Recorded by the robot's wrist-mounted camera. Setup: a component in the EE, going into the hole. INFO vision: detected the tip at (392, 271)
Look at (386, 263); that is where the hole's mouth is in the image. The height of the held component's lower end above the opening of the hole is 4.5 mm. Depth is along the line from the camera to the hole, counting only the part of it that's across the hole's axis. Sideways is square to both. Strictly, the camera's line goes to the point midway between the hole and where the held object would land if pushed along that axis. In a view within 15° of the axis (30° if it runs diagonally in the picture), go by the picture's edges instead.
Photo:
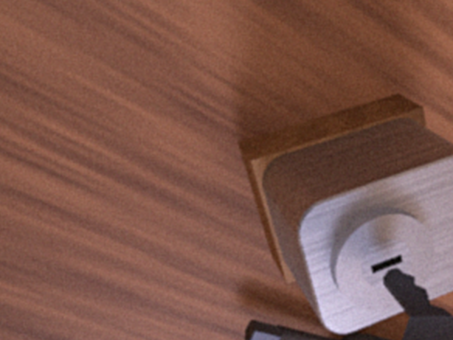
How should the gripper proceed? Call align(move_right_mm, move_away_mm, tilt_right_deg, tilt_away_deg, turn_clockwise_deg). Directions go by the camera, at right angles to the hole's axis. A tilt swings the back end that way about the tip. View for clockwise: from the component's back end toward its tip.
align(0.2, 0.1, 1, -2, -8)
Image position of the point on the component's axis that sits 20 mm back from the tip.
(427, 312)
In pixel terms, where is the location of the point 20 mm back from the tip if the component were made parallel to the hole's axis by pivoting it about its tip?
(427, 310)
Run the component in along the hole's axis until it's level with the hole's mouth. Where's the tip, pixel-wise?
(386, 264)
